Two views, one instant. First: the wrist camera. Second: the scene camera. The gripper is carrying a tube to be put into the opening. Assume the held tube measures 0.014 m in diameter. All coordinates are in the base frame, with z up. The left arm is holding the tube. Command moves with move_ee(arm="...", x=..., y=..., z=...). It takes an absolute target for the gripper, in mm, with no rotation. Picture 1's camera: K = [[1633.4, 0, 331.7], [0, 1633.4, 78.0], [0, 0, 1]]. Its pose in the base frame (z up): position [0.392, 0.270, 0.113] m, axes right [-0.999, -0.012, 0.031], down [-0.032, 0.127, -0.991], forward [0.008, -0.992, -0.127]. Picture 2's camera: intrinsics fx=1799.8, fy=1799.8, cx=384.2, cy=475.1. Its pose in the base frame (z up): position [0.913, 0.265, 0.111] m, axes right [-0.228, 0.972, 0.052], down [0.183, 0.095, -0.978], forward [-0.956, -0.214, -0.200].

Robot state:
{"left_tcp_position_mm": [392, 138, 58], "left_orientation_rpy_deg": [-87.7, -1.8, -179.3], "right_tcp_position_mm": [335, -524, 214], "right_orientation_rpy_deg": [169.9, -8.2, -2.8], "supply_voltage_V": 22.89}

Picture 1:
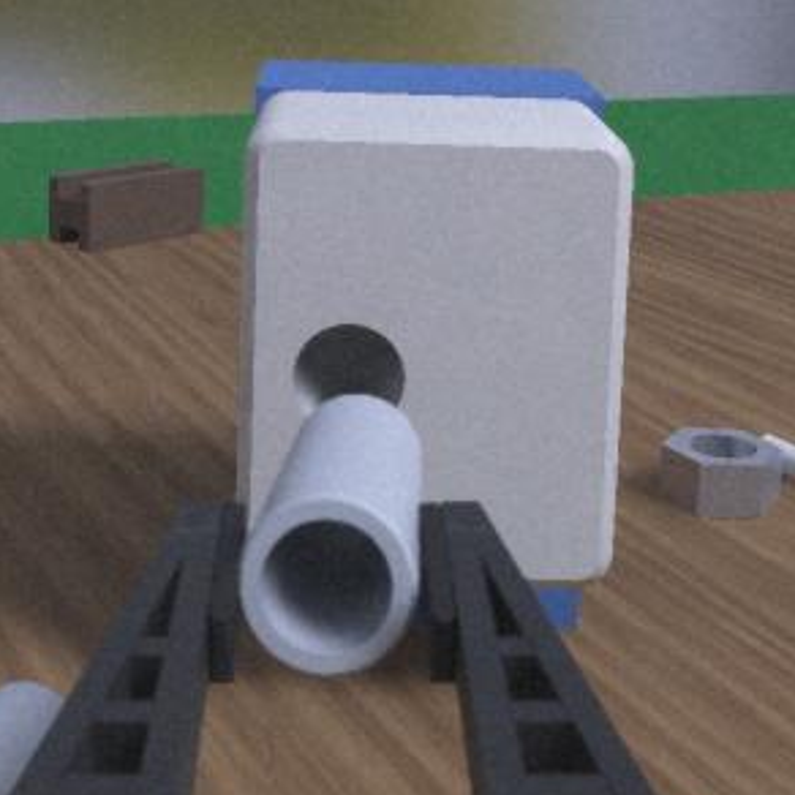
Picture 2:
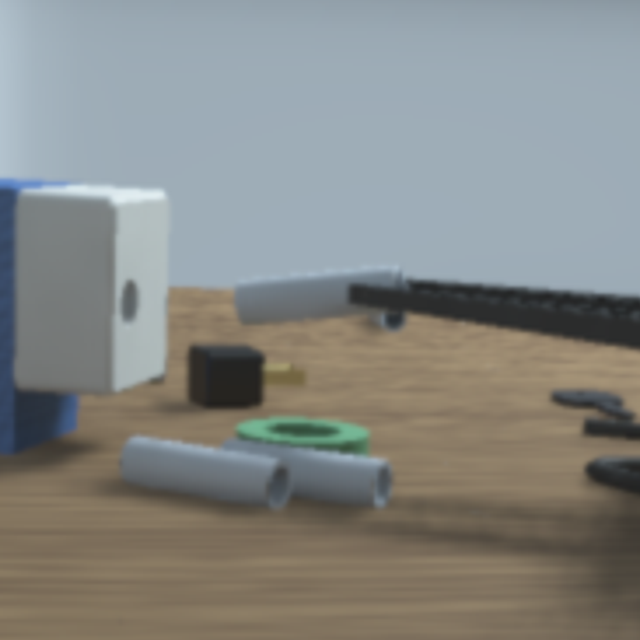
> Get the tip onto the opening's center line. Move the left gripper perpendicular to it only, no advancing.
move_ee(arm="left", x=393, y=138, z=55)
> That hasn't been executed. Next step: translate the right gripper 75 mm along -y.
move_ee(arm="right", x=335, y=-599, z=214)
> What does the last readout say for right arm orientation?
[169.9, -8.2, -2.8]
